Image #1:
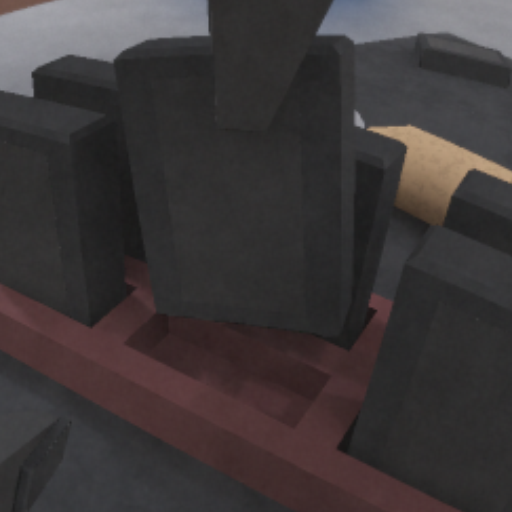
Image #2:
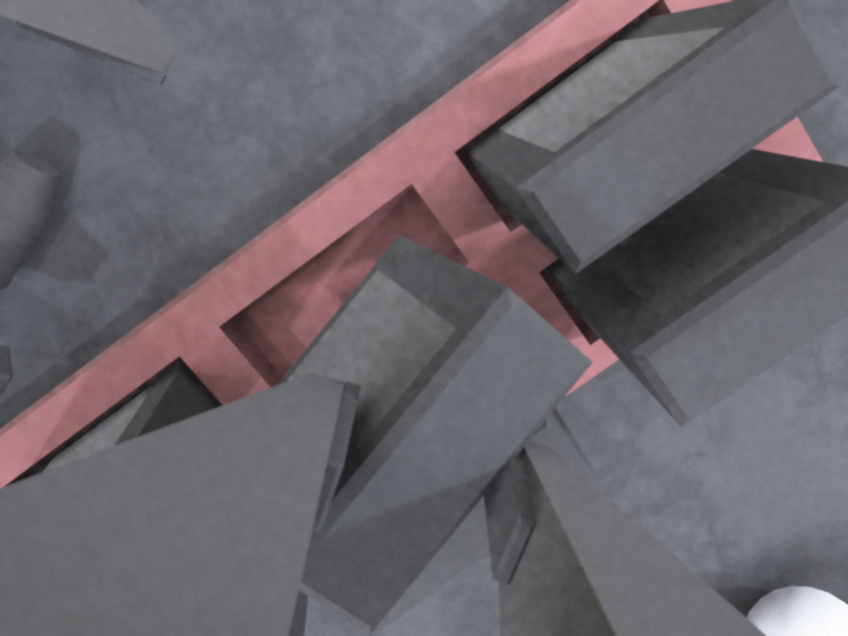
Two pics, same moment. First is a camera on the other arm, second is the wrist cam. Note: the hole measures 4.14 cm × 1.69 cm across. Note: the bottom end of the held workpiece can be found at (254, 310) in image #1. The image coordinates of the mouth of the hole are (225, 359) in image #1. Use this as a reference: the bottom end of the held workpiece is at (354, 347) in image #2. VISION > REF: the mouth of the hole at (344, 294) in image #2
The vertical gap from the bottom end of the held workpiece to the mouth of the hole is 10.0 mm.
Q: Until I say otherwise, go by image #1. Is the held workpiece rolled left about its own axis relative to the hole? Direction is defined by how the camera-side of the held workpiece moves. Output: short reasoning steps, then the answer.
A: Across its leading end, its midline runs from (175, 301) to (339, 321)
Matched to the hole, that would run from (183, 292) to (333, 332)
So it's rolled about 13° right
So: no
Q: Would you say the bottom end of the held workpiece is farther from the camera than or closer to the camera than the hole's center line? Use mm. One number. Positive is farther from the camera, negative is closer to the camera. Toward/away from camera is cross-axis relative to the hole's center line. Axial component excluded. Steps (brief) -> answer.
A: Image #1: leading end at (254, 310), hole at (225, 359)
Image #2: leading end at (354, 347), hole at (344, 294)
Let g be the gap along the axis, d the offset away from image #1's camera, and s the offset to the right in image #1
s ≈ 5.0 mm
In image #1 it looks 10.1 mm out along the axis: 0.71 g + 0.71 d - 0.02 s = 10.1
In image #2 it looks 2.4 mm across the axis (right is positive): 0.94 d - 0.35 s = 2.4
Solving: g = 10.0 mm, d = 4.4 mm
So: 4.4
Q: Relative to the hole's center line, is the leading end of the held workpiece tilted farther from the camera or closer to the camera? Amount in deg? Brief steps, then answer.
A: If it were straight, the held workpiece would be seen about 49° from end-on
It's seen about 56° from end-on
Its rear end leans 56 - 49 = 7° farther from the camera, so its leading end points closer to the camera
So: 7° closer
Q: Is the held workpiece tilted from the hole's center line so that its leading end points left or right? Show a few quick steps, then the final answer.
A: Leading end at (254, 310)
30 mm back along its center line: (243, 171)
If it were straight, that would be at (267, 180)
The difference has a component of 24.7 px left
At about 5.74 px/mm, that's 24.7 / 5.74 = 4.3 mm
Its rear end leans asin(4.3 / 30) = 8° that way, so its leading end points right
So: right
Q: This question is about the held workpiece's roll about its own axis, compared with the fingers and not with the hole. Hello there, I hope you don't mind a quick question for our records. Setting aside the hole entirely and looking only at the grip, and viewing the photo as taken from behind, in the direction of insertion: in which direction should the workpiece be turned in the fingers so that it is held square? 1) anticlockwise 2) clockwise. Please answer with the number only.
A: 1
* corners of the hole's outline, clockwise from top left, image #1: (122, 343), (168, 301), (332, 375), (294, 428)
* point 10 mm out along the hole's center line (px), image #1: (228, 323)
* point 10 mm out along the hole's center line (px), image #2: (342, 310)
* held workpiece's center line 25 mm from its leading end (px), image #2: (384, 390)
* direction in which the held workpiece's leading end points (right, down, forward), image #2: [-0.24, -0.20, 0.95]
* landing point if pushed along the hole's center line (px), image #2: (354, 329)
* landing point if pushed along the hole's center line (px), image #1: (250, 346)
